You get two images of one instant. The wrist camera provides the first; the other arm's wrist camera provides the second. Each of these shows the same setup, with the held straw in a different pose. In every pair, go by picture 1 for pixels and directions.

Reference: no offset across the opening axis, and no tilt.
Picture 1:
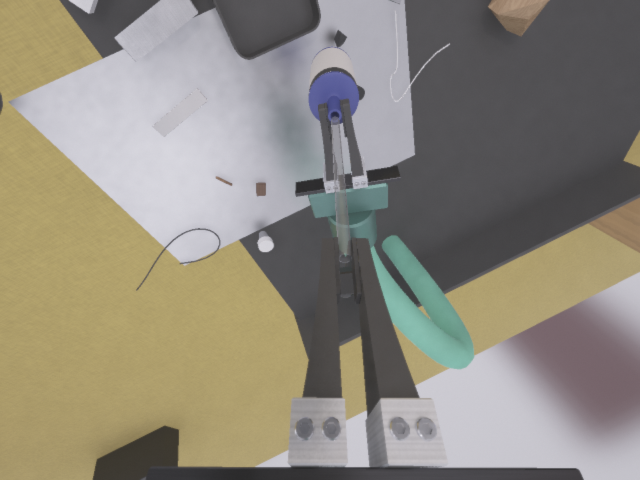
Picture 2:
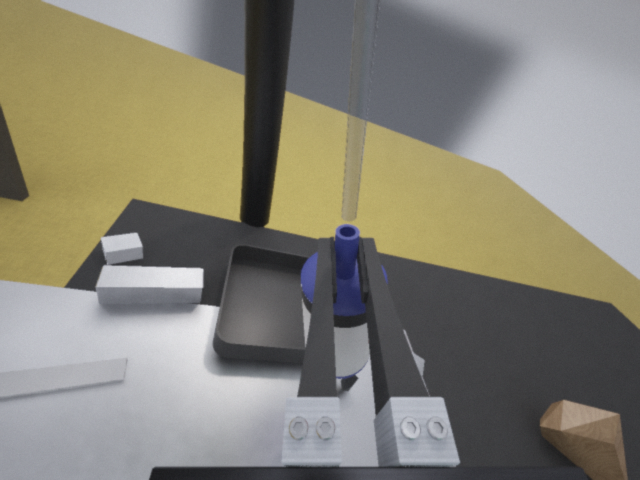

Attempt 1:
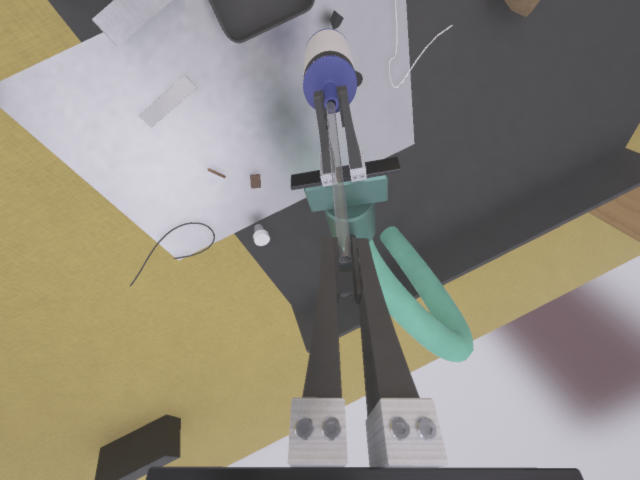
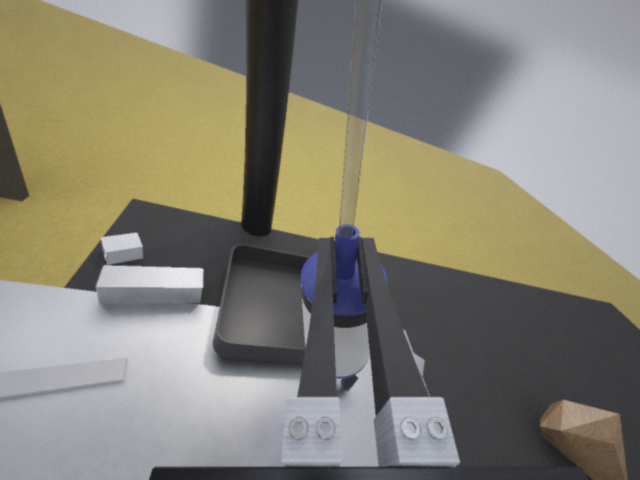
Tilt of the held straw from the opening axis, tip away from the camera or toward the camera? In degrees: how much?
Toward, 3.1°
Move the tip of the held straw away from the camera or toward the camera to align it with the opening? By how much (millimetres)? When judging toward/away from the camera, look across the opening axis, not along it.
Toward, 1.1 mm
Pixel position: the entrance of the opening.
(331, 104)
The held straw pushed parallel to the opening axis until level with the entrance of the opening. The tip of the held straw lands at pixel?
(330, 105)
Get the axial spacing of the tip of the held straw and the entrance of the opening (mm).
0.4 mm

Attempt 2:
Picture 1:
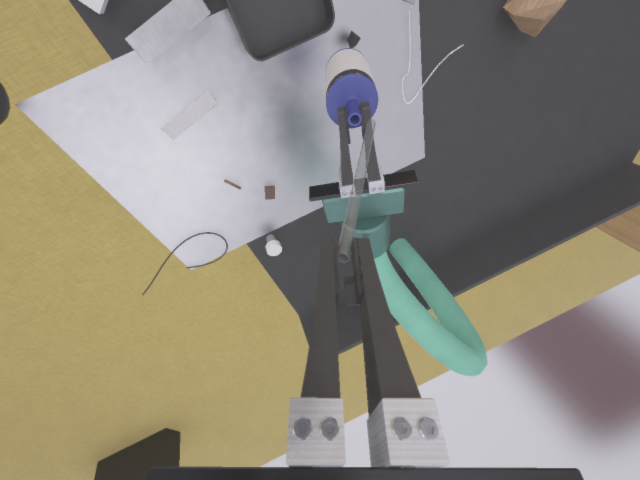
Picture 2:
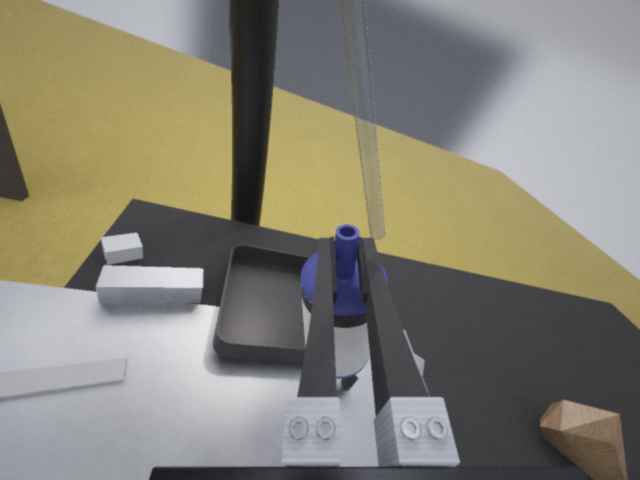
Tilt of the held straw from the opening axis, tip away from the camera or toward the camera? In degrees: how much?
Away, 4.0°
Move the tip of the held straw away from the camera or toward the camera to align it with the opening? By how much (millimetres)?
Toward, 6.8 mm
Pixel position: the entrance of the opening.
(354, 119)
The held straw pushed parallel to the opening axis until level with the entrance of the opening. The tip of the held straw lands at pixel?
(371, 121)
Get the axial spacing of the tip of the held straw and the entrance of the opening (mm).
2.1 mm

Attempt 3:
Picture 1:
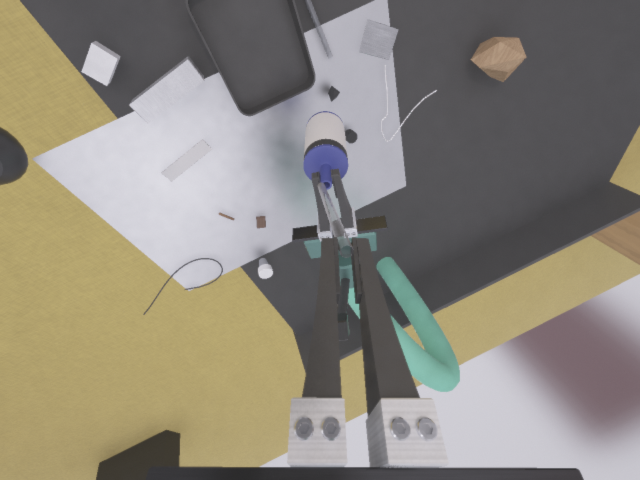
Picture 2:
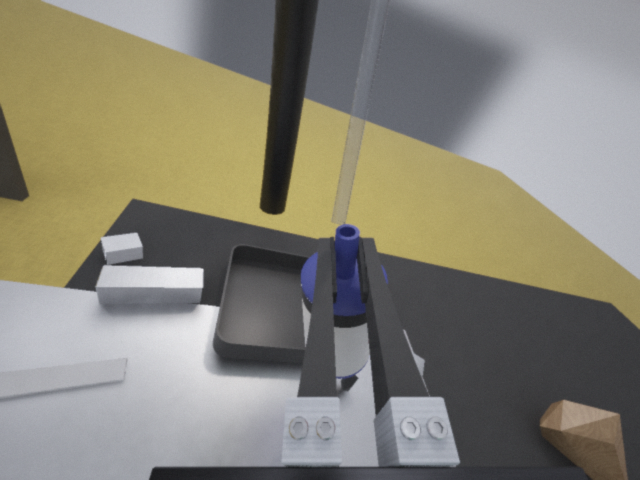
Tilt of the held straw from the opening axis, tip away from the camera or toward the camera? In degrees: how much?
Away, 25.1°
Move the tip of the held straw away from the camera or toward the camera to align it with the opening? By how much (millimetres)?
Away, 2.0 mm
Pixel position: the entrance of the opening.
(326, 185)
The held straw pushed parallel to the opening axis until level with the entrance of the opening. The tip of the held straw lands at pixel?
(321, 183)
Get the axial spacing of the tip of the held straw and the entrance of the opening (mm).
3.9 mm

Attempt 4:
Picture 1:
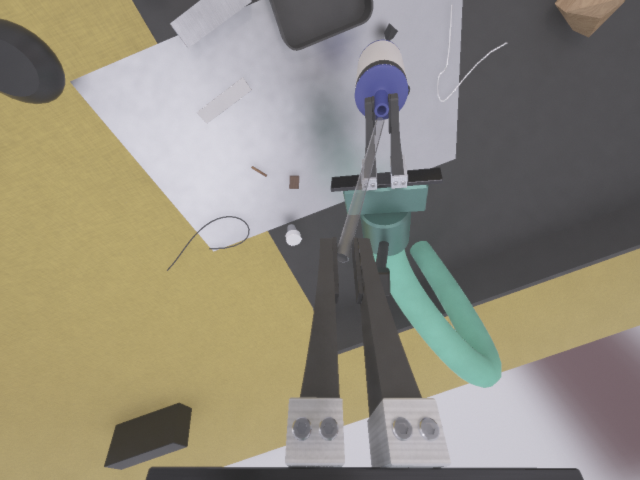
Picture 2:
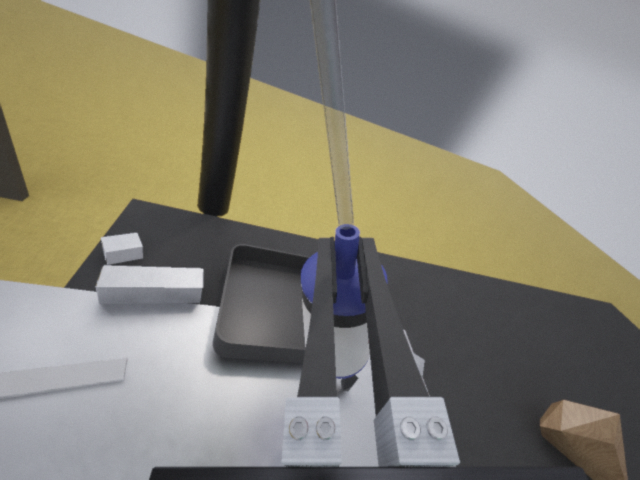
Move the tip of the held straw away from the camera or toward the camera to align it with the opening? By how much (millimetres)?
Toward, 5.7 mm
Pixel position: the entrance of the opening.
(381, 110)
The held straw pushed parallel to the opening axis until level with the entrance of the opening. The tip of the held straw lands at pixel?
(380, 116)
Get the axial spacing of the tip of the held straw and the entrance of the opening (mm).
9.4 mm
